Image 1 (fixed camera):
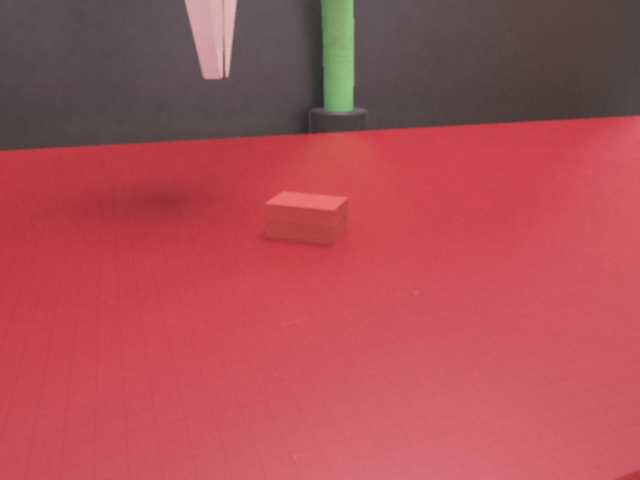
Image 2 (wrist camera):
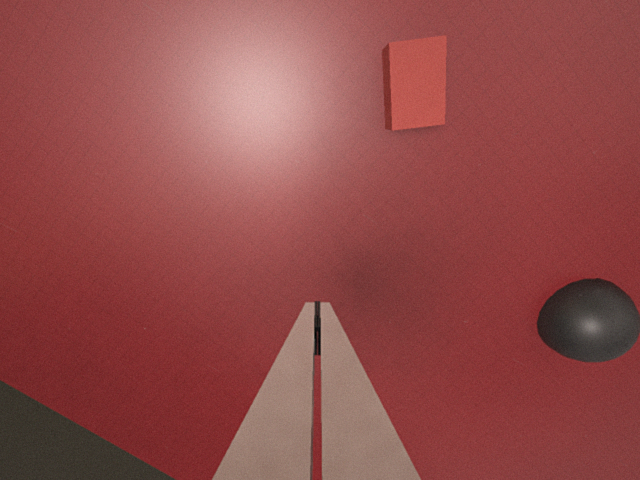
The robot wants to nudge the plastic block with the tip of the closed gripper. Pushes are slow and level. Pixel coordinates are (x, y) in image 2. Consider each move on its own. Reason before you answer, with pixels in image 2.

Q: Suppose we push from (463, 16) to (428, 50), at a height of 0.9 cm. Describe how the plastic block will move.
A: Center of mass: (412, 86)
Looking along the push, its line passes 0.9 cm right of the center of mass.
Pushing on the right turns it counterclockwise.
Answer: It slides, and turns counterclockwise by about 25° (seen from above).

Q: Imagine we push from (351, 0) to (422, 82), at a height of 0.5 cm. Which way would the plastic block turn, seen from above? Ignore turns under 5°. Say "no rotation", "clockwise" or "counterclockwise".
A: Center of mass: (412, 86)
Looking along the push, its line passes 0.7 cm left of the center of mass.
Pushing on the left turns it clockwise.
Answer: clockwise

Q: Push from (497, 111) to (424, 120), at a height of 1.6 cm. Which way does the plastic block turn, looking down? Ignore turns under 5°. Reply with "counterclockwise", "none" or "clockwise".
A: Center of mass: (412, 86)
Looking along the push, its line passes 1.9 cm left of the center of mass.
Pushing on the left turns it clockwise.
Answer: clockwise

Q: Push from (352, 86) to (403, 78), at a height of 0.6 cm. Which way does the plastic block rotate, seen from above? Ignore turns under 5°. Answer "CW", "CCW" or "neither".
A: Center of mass: (412, 86)
Looking along the push, its line passes 0.5 cm left of the center of mass.
Pushing on the left turns it clockwise.
Answer: CW

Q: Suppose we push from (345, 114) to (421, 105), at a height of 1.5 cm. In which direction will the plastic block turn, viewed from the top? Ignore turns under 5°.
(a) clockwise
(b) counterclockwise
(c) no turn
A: Center of mass: (412, 86)
Looking along the push, its line passes 1.1 cm right of the center of mass.
Pushing on the right turns it counterclockwise.
Answer: b

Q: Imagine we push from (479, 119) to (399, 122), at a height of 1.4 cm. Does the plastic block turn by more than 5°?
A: Center of mass: (412, 86)
Looking along the push, its line passes 1.9 cm left of the center of mass.
Pushing on the left turns it clockwise.
Answer: Yes.

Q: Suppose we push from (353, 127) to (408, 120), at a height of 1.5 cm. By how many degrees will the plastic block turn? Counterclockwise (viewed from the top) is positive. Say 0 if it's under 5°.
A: Center of mass: (412, 86)
Looking along the push, its line passes 1.8 cm right of the center of mass.
Pushing on the right turns it counterclockwise.
Answer: 30

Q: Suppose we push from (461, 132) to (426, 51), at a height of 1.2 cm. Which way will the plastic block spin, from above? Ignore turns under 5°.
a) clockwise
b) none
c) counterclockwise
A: Center of mass: (412, 86)
Looking along the push, its line passes 1.4 cm right of the center of mass.
Pushing on the right turns it counterclockwise.
Answer: c
